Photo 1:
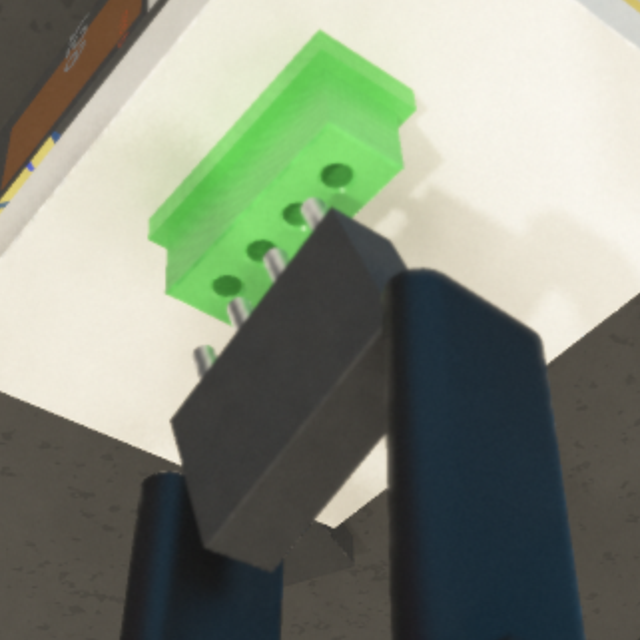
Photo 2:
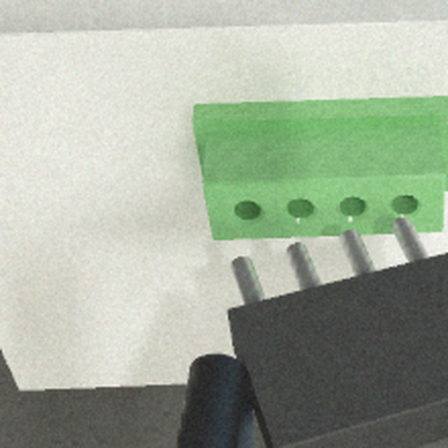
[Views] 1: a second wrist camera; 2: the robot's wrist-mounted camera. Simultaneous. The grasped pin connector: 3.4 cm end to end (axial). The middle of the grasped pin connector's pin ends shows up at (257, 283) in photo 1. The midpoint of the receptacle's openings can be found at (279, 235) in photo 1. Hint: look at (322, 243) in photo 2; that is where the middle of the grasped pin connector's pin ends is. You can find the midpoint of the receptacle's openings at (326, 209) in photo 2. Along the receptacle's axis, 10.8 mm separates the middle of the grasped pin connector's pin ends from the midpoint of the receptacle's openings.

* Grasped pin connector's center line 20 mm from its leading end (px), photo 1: (296, 373)
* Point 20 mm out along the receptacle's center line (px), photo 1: (285, 346)
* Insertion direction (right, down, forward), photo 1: [-0.07, -0.72, 0.69]
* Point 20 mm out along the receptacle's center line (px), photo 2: (327, 308)
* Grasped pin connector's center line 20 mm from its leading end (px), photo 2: (368, 347)
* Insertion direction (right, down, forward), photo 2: [-0.05, -0.76, 0.65]
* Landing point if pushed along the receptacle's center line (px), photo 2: (322, 192)
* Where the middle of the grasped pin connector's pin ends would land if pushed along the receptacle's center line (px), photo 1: (255, 225)
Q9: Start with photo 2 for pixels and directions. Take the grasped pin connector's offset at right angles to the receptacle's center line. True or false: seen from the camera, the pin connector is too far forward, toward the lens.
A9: True
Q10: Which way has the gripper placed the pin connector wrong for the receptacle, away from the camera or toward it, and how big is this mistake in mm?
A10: Toward the camera, 3.6 mm.
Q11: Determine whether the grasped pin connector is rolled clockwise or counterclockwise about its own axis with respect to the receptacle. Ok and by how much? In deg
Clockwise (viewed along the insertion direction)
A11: 1 degree clockwise
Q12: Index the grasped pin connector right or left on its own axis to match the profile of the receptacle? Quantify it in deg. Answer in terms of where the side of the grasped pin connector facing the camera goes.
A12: 1 degree left
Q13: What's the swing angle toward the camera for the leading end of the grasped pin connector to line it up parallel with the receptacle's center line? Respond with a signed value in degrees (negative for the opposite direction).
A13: -1
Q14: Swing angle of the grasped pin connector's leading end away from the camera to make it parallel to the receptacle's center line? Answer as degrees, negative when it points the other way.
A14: 1
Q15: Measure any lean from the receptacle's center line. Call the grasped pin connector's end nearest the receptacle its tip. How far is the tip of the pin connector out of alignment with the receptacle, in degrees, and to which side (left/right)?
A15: 17 degrees, left
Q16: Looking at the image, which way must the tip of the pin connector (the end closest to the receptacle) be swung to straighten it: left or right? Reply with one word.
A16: right
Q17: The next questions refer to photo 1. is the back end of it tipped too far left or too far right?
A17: right
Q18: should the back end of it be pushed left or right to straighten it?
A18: left
